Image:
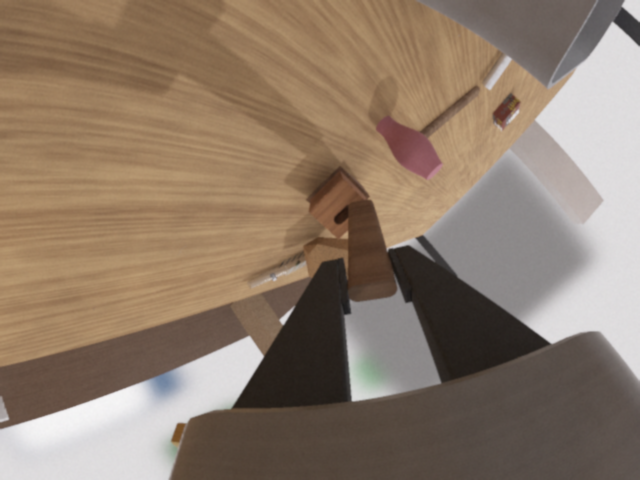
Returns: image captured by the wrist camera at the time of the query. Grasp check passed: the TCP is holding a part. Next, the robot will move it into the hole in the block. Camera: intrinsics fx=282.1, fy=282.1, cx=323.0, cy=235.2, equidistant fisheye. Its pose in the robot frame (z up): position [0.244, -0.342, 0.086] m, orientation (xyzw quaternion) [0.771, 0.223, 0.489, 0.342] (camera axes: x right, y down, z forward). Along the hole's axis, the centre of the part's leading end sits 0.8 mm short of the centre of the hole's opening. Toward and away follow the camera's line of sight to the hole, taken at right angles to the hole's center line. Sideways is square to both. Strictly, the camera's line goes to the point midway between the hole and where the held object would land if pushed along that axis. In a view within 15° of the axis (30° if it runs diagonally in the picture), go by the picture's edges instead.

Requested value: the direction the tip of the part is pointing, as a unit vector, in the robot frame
[0.87, 0.03, -0.50]

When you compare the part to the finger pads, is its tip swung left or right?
right

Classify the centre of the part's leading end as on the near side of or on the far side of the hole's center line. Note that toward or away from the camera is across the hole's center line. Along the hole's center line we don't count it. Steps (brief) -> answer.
Tip at [360, 205], hole at [344, 214]
Gap along the axis ≈ 0.8 mm
Pushed straight in, it lands at [360, 205]
Its miss has a component of 3.2 px to the near side
Scale that way ≈ 1.54 px/mm
Offset = 3.2 / 1.54 = 2.1 mm
=> near side

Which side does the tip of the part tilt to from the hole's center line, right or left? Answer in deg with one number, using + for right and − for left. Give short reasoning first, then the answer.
Tip at [360, 205]
50 mm back along its center line: [365, 236]
If it were straight, that would be at [375, 234]
The difference has a component of 9.8 px left
At about 2.21 px/mm, that's 9.8 / 2.21 = 4.4 mm
Its tail end leans asin(4.4 / 50) = 5° that way, so its tip points right
=> 5

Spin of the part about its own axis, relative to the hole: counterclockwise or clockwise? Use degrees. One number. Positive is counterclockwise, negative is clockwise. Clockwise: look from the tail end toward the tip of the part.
-33

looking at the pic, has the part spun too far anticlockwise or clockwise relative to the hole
clockwise

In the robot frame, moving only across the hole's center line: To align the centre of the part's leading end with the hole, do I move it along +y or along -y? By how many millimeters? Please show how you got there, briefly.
Move right ≈ -11.6 mm, along [0.28, 0.90, 0.35]
Move to the far side ≈ 2.1 mm, along [0.47, -0.44, 0.77]
y: -11.6 × 0.9 + 2.1 × -0.44 = -11.4 mm
=> 11.4 mm -y

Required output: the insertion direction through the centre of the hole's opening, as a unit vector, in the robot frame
[0.84, -0.05, -0.54]

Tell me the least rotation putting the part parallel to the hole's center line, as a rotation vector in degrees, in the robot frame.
[-2, 3, -4]

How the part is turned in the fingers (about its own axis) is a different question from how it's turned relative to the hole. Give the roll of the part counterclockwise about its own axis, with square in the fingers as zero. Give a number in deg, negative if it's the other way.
0

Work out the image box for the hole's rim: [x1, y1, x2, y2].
[333, 204, 355, 224]

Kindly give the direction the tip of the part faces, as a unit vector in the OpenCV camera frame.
[0.08, -0.38, 0.92]

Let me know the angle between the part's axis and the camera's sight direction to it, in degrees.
17
